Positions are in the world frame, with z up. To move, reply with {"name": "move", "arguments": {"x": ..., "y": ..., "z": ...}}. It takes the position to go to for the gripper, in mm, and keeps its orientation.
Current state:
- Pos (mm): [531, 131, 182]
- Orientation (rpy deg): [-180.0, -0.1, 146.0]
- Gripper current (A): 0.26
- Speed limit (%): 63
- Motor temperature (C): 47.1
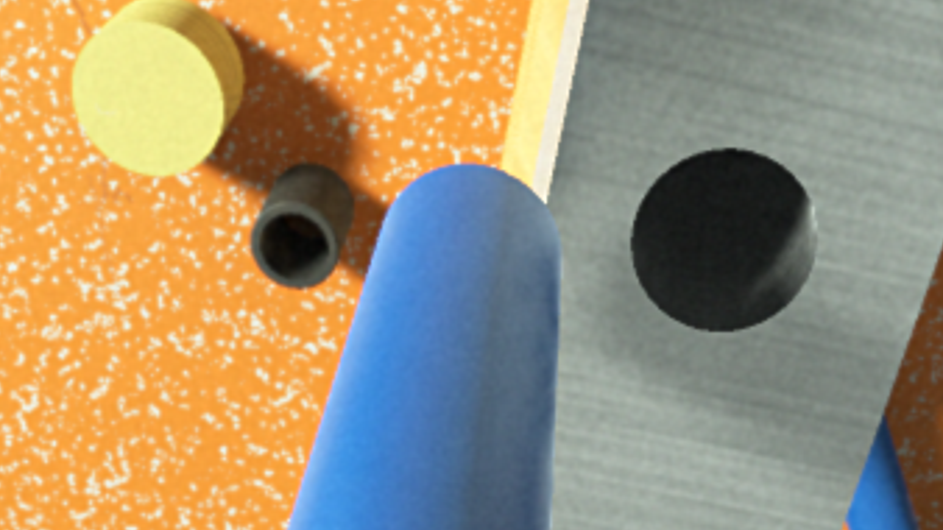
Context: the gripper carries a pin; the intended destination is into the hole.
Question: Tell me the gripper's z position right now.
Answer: 182 mm
